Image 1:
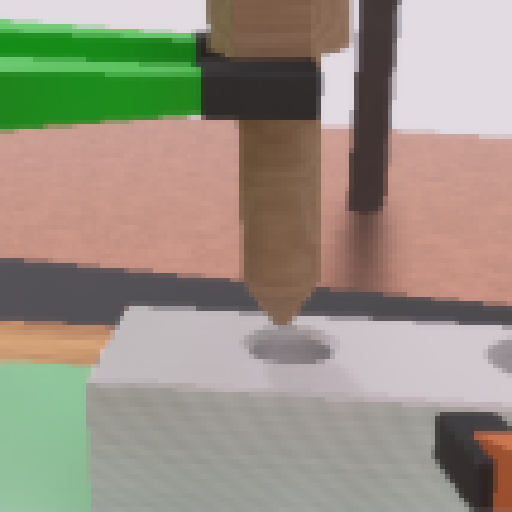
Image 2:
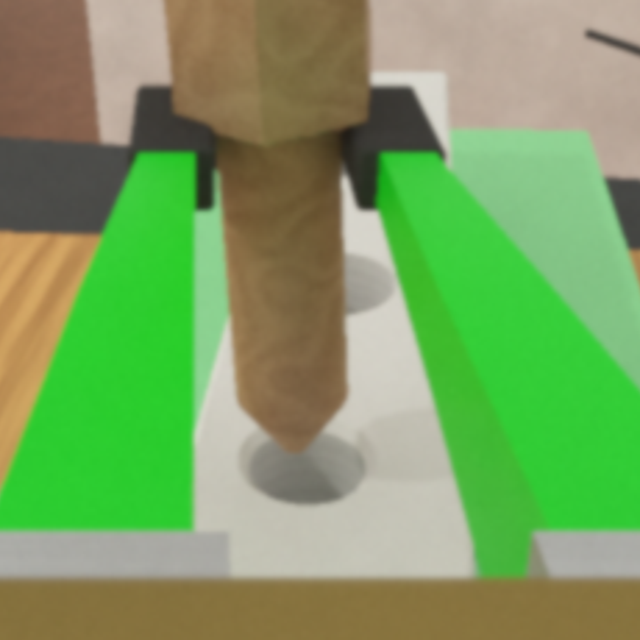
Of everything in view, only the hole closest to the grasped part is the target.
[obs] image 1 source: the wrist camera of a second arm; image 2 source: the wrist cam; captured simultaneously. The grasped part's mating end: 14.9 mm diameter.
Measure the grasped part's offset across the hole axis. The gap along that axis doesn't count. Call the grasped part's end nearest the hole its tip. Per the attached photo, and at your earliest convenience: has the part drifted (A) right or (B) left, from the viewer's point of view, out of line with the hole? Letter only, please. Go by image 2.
B
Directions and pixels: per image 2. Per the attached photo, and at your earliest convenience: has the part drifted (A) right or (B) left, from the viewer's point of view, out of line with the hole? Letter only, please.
B
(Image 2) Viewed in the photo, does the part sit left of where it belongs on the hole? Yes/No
Yes
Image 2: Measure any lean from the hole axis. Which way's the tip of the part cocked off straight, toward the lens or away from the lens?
Away
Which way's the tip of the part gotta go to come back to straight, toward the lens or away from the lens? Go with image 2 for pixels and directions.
Toward
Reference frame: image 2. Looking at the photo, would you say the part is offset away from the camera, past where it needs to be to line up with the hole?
No
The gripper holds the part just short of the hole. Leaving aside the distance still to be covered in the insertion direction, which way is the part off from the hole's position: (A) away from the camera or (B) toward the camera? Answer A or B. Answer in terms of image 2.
B
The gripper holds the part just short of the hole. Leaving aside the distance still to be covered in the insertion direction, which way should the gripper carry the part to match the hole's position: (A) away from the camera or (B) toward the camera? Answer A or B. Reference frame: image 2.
A
